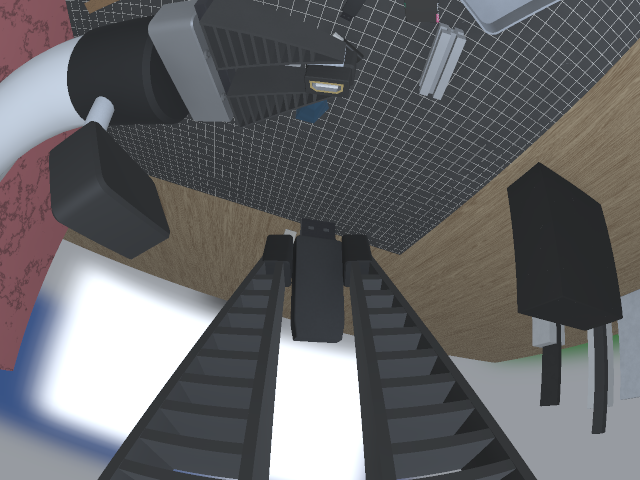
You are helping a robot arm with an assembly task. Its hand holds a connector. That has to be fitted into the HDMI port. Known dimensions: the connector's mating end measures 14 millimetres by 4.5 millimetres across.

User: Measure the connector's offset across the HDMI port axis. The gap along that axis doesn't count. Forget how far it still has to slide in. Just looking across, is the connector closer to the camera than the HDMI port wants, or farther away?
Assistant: farther away

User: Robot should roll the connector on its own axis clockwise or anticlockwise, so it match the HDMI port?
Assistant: anticlockwise

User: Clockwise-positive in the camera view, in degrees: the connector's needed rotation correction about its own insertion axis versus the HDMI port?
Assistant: -16°

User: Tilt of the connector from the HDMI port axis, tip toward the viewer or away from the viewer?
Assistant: Away

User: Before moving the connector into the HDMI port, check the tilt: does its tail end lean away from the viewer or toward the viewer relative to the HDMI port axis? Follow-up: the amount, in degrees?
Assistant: 13° toward

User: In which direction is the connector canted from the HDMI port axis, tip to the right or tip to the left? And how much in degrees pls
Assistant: 9° left

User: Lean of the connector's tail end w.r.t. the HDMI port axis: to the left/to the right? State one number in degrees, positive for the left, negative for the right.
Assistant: -9

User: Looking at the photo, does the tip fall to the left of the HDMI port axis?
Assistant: No

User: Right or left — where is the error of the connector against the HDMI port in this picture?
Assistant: Right
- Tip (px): (317, 222)
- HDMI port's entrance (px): (326, 87)
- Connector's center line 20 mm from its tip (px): (317, 267)
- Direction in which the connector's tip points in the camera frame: [0.00, -0.86, 0.51]
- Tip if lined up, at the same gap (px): (296, 214)
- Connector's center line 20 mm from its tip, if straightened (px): (307, 269)
